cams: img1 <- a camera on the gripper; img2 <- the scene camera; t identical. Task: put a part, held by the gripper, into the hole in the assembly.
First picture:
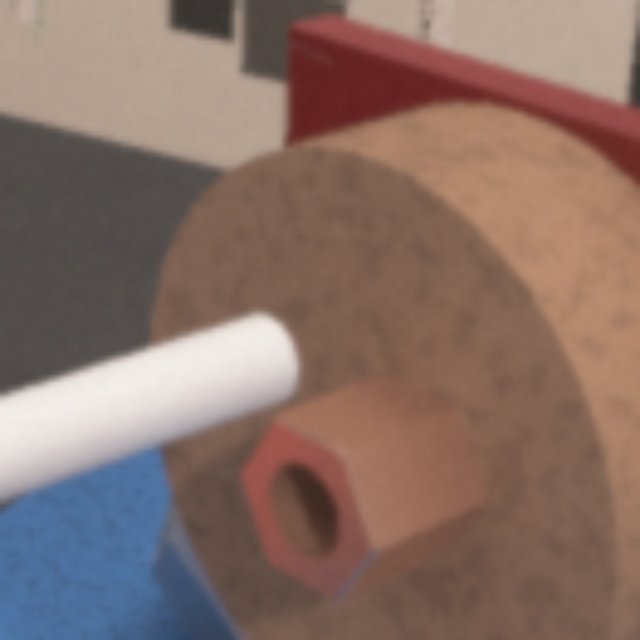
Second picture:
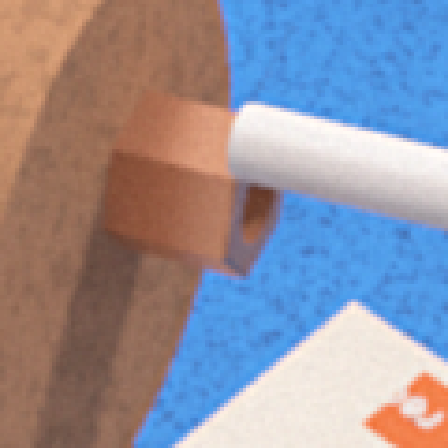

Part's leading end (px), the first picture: (266,358)
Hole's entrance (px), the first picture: (304,510)
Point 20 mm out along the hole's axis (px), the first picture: (124,587)
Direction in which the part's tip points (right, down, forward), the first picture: [0.79, -0.27, 0.55]
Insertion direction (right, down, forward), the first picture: [0.79, -0.28, 0.55]
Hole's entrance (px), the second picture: (259,201)
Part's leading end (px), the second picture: (243,140)
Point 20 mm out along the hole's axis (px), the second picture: (441,247)
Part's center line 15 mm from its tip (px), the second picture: (381,175)
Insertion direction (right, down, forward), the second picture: [-0.94, -0.22, 0.25]
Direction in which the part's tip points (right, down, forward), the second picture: [-0.94, -0.22, 0.26]
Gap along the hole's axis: 1.2 mm
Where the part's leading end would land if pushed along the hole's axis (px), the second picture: (232,138)
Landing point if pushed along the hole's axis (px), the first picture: (277,354)
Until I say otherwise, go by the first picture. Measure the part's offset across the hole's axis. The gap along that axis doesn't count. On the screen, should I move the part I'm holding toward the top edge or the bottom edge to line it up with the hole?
bottom
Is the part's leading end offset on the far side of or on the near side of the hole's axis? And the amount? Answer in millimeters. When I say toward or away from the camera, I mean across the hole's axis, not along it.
4.6 mm to the near side
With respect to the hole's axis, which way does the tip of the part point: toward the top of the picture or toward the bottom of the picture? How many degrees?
1 degree down
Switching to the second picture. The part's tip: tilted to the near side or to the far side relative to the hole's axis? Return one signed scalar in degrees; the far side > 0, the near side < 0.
1
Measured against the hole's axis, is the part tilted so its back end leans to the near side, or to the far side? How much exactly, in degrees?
1 degree to the near side
